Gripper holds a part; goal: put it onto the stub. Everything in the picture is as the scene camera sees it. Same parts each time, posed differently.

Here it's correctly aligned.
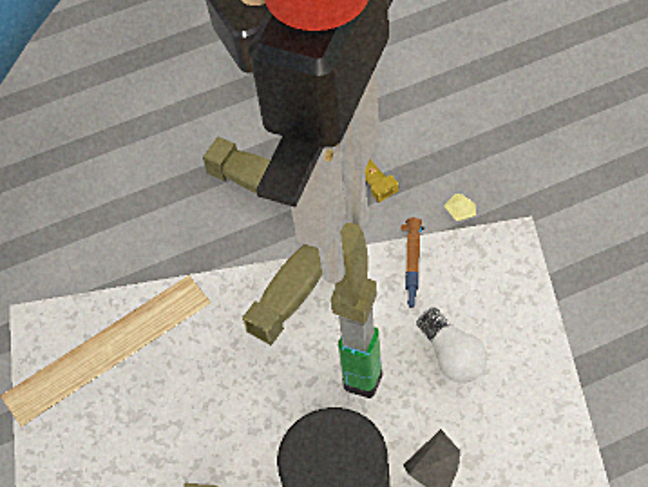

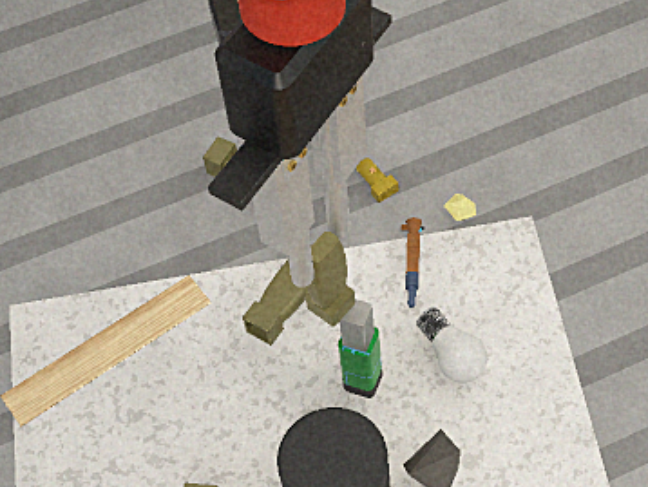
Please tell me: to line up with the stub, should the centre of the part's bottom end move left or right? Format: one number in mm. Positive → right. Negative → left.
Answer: 13
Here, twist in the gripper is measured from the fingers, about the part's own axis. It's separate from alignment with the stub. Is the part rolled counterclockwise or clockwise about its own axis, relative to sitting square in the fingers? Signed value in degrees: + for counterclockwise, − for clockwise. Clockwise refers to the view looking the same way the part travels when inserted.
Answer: -7
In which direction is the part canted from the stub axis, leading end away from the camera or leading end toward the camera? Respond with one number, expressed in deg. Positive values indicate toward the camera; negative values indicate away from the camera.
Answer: -3
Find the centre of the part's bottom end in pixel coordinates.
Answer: [331, 305]

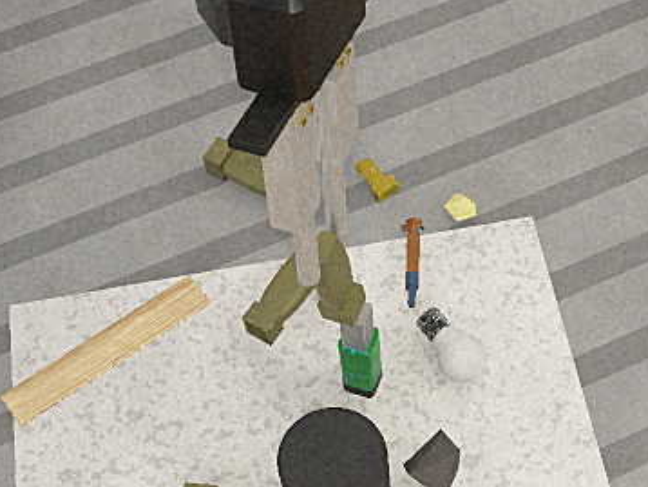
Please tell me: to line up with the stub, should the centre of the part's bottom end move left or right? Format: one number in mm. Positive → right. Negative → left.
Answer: 6
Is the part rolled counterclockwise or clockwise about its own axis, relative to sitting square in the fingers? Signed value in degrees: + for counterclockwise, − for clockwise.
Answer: -1
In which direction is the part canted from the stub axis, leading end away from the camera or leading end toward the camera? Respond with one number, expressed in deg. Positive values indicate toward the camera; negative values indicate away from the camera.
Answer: -2
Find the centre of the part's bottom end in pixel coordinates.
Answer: [344, 307]

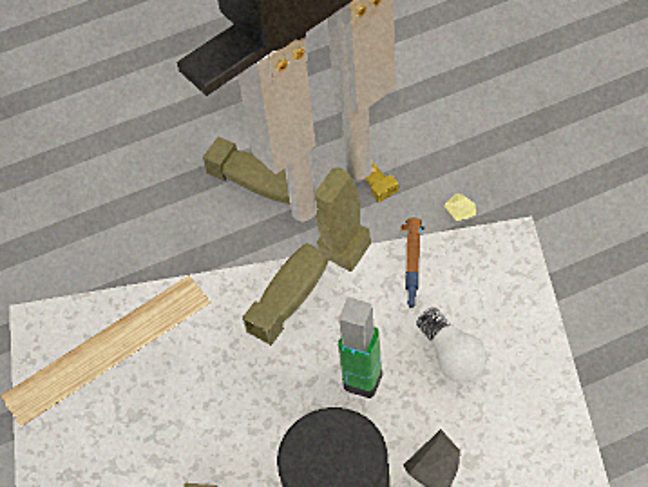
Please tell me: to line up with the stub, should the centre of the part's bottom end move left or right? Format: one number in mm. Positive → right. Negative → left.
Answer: 2
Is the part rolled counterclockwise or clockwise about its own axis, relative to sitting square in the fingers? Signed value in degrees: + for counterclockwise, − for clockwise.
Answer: 16
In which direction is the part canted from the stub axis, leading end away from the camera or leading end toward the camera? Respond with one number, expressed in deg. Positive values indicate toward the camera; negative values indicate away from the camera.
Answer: -6
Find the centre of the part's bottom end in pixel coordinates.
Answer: [345, 248]

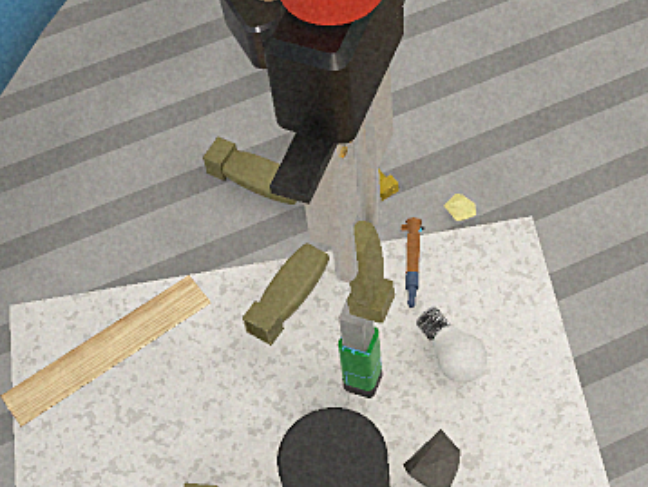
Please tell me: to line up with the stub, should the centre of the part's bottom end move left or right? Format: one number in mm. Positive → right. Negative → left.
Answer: -9
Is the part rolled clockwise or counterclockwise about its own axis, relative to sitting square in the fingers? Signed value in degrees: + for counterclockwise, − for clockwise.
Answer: -1
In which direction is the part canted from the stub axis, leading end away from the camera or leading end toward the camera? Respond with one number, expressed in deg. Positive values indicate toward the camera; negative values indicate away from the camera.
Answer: 1
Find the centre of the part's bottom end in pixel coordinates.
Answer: [372, 304]

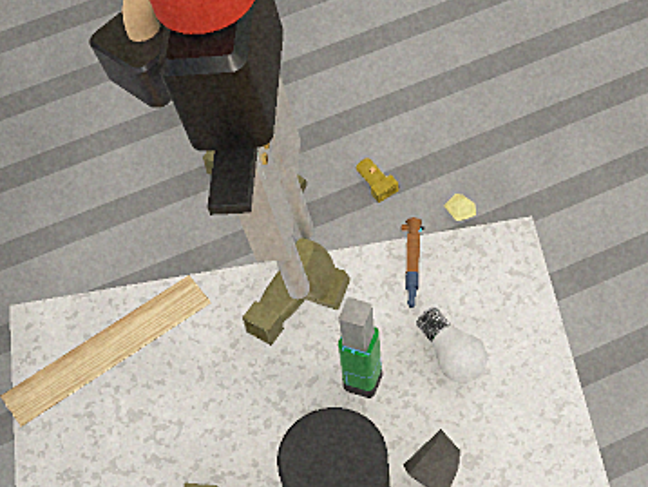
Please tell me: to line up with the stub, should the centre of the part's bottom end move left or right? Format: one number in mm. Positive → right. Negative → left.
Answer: 13
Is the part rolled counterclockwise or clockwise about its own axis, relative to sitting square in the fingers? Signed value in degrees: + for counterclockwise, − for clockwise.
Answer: -22
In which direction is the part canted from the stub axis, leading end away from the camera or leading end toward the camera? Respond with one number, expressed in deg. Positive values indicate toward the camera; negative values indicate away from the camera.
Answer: -15
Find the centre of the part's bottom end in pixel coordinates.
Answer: [328, 288]

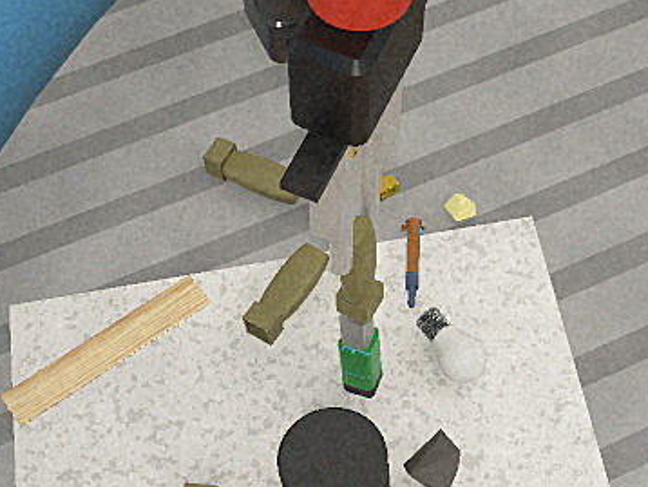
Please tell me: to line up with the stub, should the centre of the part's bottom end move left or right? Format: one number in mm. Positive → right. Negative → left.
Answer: -3
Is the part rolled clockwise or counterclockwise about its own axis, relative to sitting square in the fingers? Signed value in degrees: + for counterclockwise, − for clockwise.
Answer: -3
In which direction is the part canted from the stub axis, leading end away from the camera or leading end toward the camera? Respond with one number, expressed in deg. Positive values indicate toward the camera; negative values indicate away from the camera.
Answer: 4
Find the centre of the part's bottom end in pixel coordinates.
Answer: [360, 304]

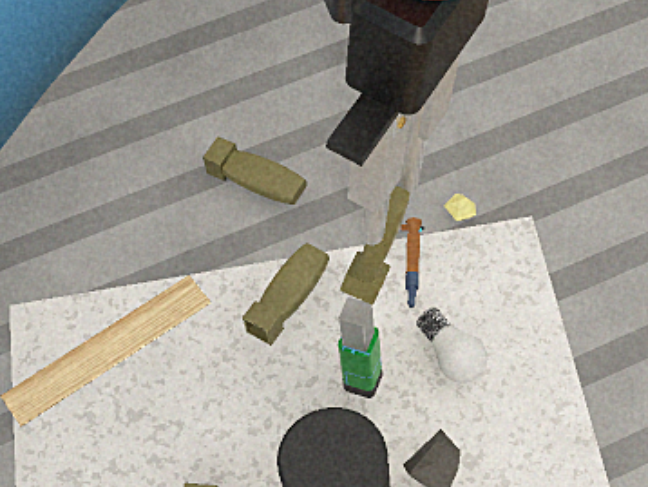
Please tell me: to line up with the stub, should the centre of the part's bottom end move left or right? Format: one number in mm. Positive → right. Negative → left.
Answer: -5
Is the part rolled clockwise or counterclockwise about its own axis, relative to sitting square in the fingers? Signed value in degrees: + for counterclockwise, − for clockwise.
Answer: 9
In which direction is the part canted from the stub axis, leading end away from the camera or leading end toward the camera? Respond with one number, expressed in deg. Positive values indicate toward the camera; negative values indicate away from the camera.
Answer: 11
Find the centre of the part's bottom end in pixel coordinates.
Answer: [361, 286]
